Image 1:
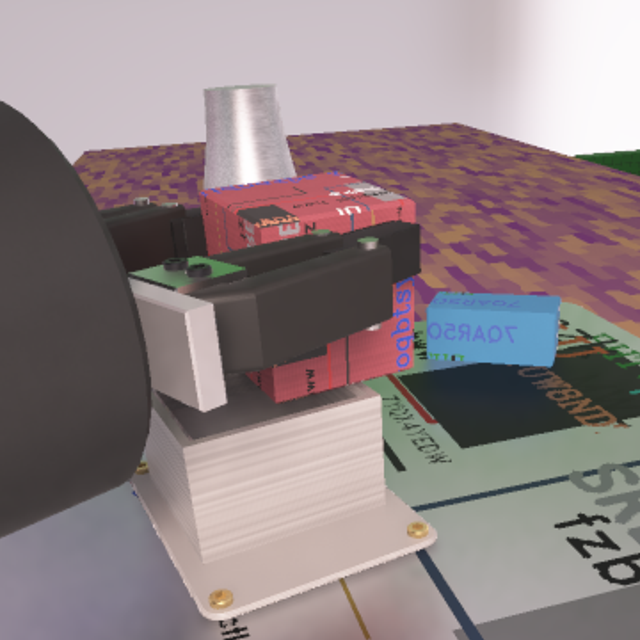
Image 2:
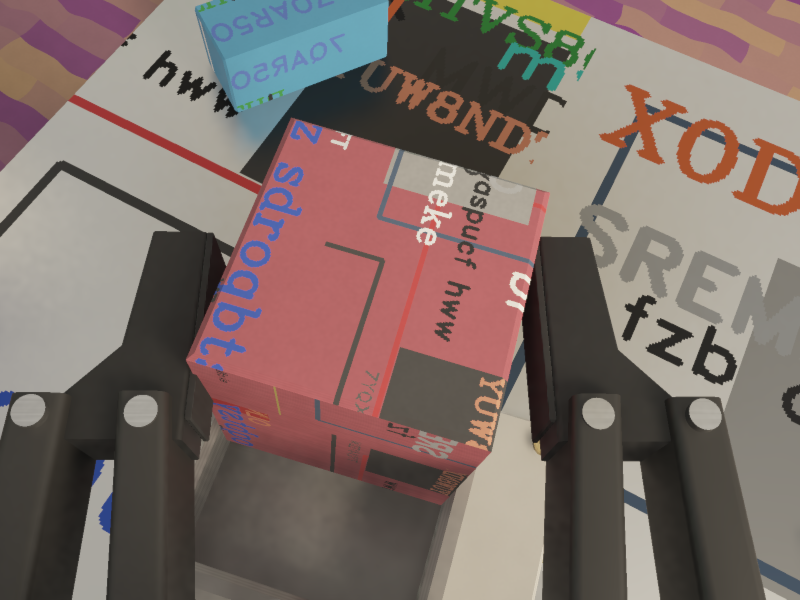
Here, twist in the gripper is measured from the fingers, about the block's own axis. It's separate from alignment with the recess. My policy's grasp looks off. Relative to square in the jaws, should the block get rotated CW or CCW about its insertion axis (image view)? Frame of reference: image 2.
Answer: CCW
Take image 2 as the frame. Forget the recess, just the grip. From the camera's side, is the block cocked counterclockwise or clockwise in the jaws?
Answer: clockwise
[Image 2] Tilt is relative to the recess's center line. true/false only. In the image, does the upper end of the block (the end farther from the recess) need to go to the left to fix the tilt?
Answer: true
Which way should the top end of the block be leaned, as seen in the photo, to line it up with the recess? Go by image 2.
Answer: Left
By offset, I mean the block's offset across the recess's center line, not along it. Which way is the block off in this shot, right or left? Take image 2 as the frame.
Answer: It's off to the right.
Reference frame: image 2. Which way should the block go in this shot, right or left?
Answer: It should go left.
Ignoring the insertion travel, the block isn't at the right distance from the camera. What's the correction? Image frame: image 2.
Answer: Bring it closer to the camera.
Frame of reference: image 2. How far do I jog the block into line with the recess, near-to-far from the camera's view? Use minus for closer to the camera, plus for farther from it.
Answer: -18.0 mm
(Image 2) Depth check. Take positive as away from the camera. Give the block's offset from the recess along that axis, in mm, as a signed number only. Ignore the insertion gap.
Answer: +18.0
